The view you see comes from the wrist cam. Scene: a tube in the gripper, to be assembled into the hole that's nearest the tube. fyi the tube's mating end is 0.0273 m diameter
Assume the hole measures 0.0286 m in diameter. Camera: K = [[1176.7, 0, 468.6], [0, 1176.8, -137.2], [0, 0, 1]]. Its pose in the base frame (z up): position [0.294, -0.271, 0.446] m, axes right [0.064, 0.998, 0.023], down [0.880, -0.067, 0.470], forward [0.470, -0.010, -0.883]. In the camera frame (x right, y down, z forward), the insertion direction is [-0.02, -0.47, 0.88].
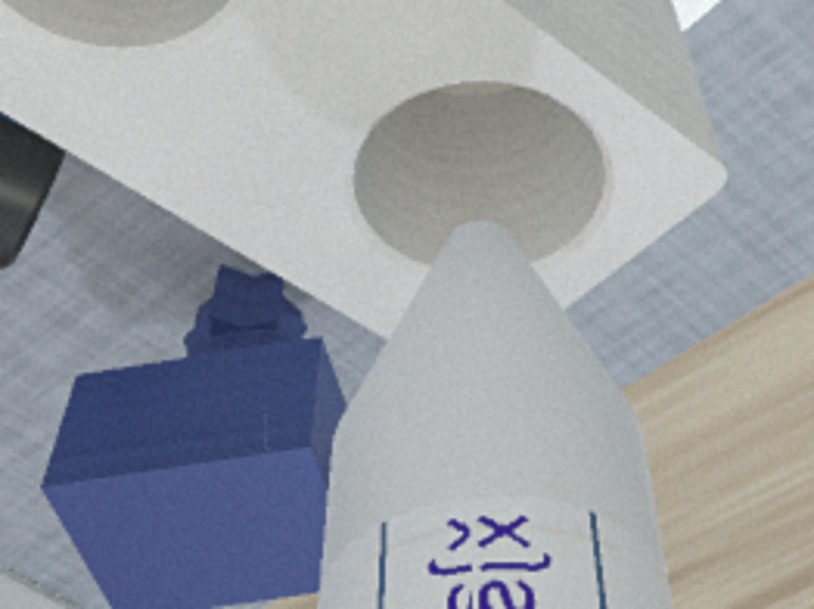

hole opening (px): [479, 187]
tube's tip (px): [480, 244]
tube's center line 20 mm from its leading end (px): [486, 410]
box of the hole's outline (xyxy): [352, 87, 605, 278]
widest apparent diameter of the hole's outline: 253 px
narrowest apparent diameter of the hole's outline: 190 px
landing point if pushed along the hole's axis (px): [477, 185]
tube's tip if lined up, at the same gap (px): [482, 246]
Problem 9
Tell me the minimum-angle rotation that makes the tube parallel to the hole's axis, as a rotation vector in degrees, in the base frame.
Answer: [0, 0, 0]
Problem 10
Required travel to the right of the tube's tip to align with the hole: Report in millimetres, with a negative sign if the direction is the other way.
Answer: 0
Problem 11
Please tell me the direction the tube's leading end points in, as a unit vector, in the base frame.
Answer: [0.00, 0.00, -1.00]
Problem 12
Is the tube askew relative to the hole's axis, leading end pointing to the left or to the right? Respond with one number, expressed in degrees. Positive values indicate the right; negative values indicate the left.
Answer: 0
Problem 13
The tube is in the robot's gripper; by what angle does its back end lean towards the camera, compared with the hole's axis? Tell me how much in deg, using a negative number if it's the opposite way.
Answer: 0
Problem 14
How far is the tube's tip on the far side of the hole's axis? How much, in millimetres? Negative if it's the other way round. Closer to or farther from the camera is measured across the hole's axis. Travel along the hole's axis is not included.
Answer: 0
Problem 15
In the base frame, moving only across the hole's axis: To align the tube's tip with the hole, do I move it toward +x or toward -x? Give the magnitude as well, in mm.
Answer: 0 mm
